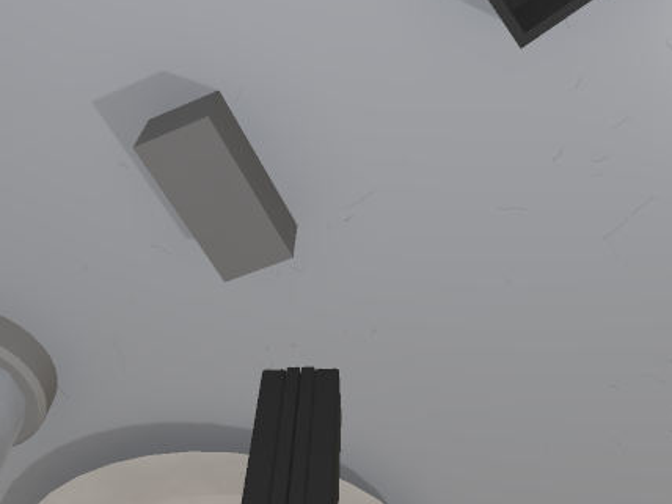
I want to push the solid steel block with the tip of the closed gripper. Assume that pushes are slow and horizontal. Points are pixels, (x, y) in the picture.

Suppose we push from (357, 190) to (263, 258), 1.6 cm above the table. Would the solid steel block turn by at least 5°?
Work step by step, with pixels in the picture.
In the picture, it goes mostly left.
The center of mass is at (221, 189). Projected to the push's height, it's at (220, 193).
The push's line passes below the center of mass.
Pushing left, below the center of mass, turns it clockwise.
Answer: Yes
